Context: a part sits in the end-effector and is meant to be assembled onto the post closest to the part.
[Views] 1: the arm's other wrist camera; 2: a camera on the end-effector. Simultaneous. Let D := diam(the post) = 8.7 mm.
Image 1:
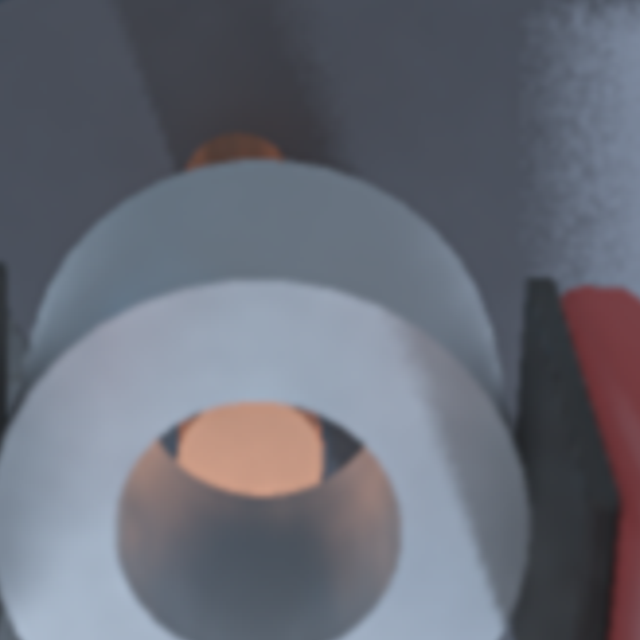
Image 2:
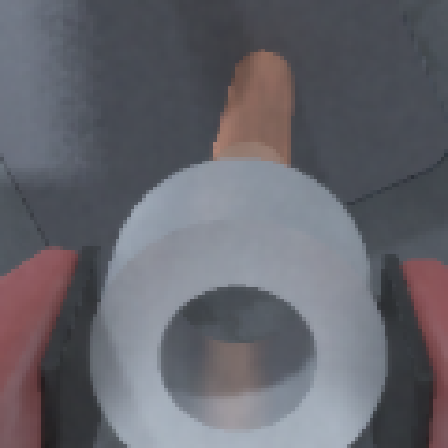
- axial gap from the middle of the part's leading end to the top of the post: 7.3 mm
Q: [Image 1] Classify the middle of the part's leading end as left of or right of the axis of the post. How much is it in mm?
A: 1.0 mm right
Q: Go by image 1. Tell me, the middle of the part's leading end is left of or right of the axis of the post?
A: right
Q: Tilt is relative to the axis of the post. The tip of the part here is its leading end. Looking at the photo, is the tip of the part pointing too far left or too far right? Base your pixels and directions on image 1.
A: It's pointing too far right.
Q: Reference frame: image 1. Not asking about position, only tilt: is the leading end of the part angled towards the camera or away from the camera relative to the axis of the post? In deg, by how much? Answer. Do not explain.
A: 1° away
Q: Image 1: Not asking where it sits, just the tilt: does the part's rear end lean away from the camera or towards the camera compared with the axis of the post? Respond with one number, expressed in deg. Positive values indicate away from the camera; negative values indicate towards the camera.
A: -1
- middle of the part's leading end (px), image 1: (262, 381)
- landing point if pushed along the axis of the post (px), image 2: (243, 257)
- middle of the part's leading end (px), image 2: (239, 281)
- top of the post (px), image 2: (248, 181)
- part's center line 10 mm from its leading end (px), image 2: (238, 319)
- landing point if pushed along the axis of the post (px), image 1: (259, 332)
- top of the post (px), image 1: (250, 462)
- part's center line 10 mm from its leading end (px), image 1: (260, 455)
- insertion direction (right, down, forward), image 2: [0.06, -0.33, 0.94]
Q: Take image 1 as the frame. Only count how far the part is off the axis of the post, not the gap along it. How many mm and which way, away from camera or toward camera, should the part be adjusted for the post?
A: 8.4 mm away from the camera.
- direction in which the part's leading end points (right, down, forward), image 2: [0.02, -0.34, 0.94]
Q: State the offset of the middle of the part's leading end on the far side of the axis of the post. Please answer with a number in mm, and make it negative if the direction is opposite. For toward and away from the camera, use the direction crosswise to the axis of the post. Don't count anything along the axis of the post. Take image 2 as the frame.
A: 8.4
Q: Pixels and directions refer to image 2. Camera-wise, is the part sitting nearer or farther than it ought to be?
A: farther
